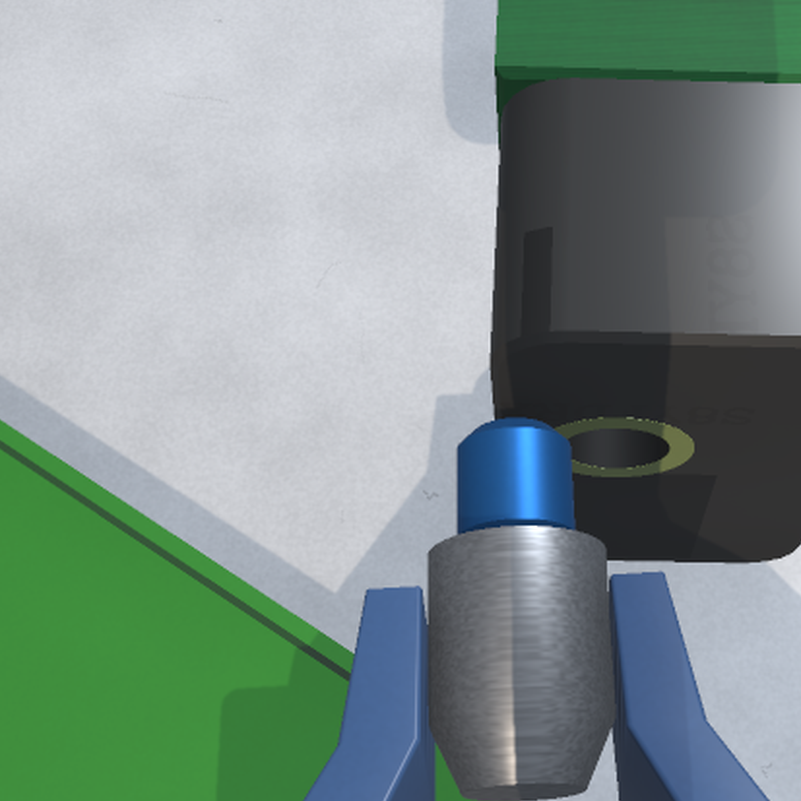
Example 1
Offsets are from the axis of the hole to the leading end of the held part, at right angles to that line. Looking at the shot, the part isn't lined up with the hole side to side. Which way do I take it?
Right

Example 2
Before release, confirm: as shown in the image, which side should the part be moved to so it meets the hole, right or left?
Right

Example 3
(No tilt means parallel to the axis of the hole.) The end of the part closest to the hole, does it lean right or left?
It leans left.

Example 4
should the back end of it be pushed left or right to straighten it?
left

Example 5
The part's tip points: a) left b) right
a

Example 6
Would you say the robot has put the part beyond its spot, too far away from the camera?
No
